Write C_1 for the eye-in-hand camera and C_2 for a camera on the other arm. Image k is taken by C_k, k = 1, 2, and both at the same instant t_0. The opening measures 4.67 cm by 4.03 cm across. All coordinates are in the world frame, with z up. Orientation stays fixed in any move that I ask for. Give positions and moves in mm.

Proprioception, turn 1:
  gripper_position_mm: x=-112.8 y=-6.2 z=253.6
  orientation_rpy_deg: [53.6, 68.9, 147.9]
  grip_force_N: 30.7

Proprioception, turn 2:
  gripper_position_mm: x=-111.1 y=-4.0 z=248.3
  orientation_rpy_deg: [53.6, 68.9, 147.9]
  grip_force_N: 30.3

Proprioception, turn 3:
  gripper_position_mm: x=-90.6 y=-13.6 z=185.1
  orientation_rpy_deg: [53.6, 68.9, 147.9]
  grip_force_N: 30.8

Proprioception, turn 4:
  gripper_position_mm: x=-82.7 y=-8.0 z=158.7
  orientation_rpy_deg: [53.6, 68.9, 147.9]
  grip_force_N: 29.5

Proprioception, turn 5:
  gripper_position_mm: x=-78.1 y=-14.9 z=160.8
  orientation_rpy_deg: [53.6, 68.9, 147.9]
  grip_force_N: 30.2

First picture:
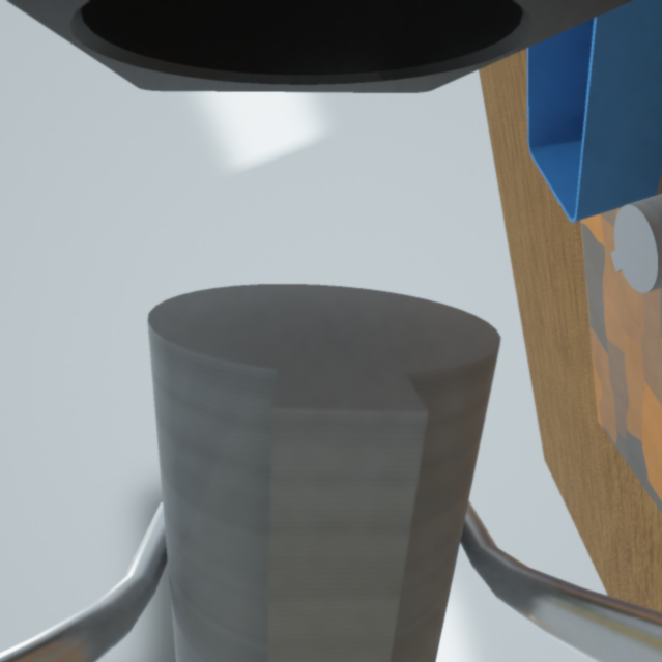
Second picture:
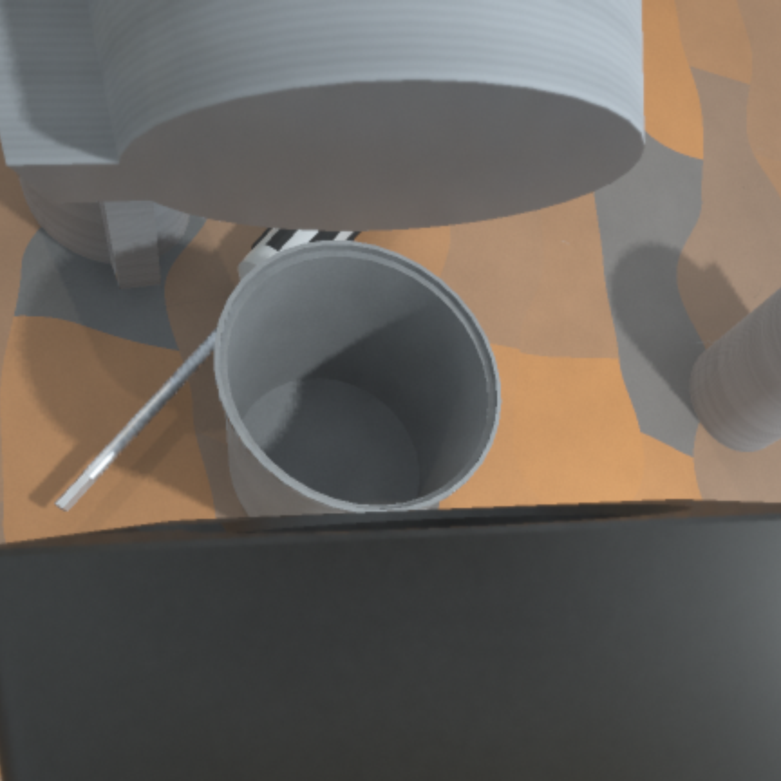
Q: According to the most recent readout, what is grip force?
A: 30.2 N

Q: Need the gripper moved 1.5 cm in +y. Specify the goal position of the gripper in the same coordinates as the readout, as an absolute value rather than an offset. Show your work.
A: Now at x=-78.1 y=-14.9 z=160.8
Move by x=0.0 y=15.0 z=0.0
x: -78.1 + 0.0 = -78.1
y: -14.9 + 15.0 = 0.1
z: 160.8 + 0.0 = 160.8
Final answer: x=-78.1 y=0.1 z=160.8

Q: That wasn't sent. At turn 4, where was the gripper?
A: x=-82.7 y=-8.0 z=158.7
